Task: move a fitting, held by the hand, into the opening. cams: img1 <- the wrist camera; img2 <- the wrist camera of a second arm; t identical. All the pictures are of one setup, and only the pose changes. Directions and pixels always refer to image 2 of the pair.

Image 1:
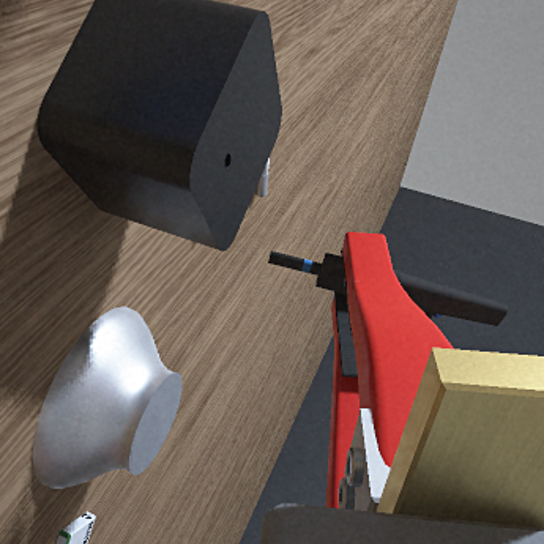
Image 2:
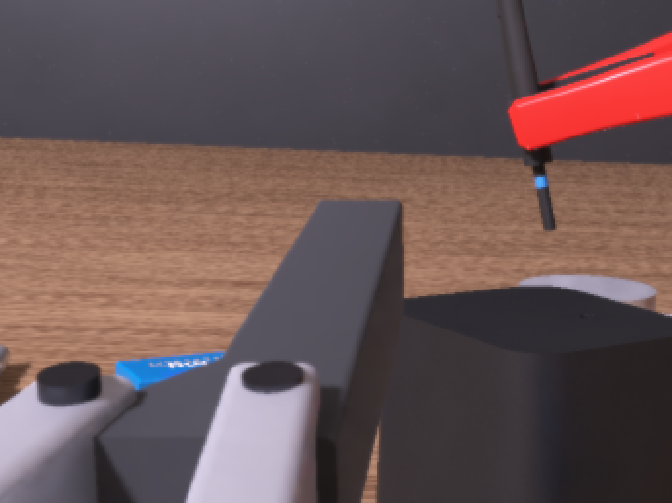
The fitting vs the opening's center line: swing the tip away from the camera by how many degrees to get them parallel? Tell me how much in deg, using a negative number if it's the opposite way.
3.3

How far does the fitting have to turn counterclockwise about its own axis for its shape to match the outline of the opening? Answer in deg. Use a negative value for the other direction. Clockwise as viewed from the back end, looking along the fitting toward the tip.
29.1

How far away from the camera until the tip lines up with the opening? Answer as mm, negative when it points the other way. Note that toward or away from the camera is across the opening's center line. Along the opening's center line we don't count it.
-29.2

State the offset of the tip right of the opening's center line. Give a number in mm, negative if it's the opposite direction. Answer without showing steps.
-9.4
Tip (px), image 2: [550, 230]
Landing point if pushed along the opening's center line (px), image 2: [547, 287]
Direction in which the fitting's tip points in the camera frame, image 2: [0.18, 0.98, -0.06]
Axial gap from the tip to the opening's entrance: 12.9 mm

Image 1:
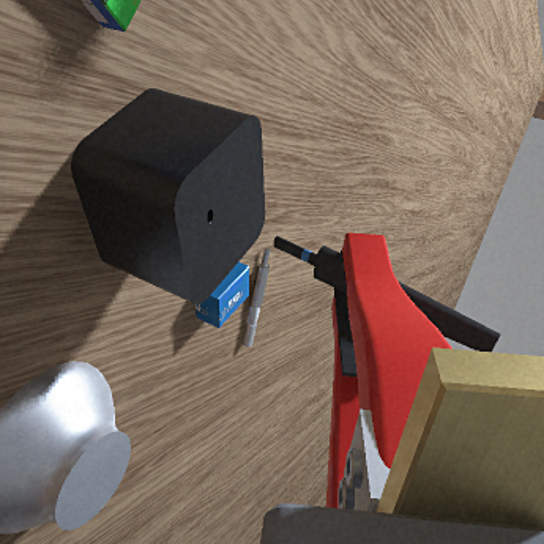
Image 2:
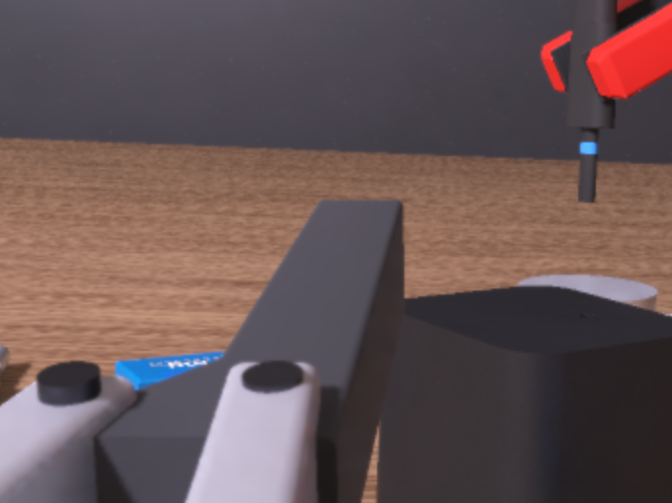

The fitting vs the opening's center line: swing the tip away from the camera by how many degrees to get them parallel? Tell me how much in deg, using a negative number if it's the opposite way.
4.5

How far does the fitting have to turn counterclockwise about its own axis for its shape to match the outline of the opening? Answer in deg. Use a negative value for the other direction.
0.6

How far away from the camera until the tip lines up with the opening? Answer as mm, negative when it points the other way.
-0.4

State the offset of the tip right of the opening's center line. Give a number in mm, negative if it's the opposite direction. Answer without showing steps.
-1.8
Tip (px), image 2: [586, 202]
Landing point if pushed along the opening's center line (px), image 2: [581, 315]
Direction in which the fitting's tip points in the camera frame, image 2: [-0.05, 1.00, -0.07]
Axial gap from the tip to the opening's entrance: 23.2 mm

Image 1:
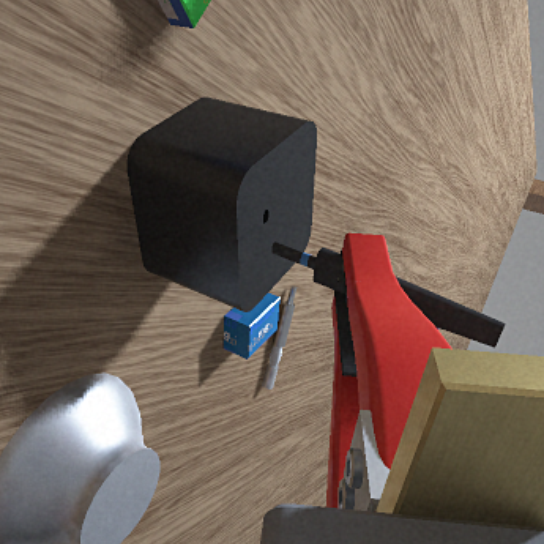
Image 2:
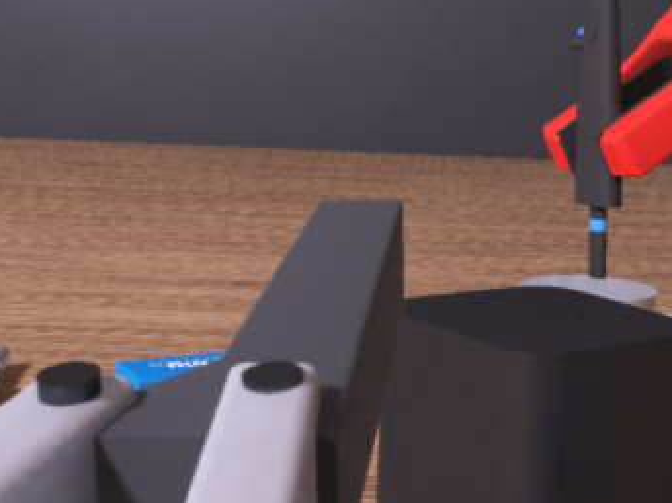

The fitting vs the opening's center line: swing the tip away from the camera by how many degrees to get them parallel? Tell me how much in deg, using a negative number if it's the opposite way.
1.8

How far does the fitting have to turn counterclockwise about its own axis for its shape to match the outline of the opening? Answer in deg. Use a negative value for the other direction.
0.1

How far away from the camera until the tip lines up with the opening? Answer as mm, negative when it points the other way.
-8.1

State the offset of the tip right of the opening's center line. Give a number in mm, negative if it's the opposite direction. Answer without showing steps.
1.1
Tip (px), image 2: [597, 277]
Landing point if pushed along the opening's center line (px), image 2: [595, 309]
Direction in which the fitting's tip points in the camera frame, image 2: [-0.02, 1.00, -0.02]
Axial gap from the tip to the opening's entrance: 6.6 mm

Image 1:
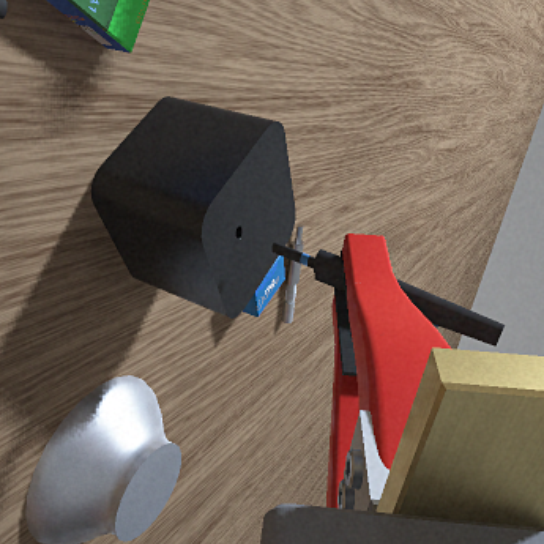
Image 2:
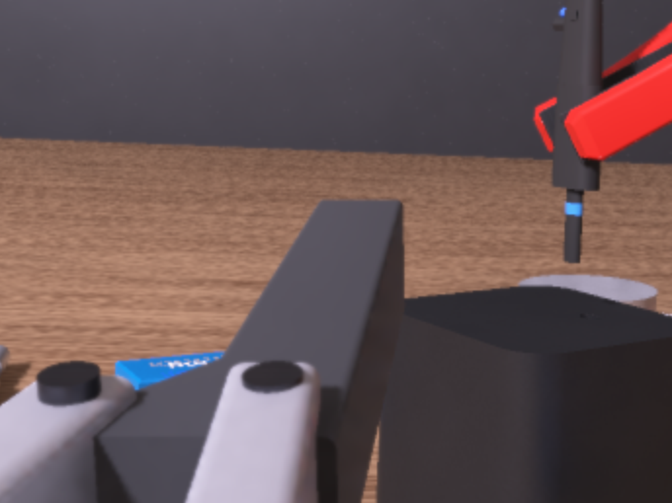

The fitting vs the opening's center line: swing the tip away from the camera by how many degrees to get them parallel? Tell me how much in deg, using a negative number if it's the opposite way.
2.4

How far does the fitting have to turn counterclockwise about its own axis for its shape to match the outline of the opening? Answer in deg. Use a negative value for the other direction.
-0.8

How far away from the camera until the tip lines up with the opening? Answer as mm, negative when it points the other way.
-2.0

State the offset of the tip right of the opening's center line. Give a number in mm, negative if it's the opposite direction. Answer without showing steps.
-4.3
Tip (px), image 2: [571, 262]
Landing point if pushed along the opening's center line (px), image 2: [569, 313]
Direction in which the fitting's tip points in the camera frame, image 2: [-0.05, 1.00, -0.03]
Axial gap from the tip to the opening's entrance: 10.6 mm
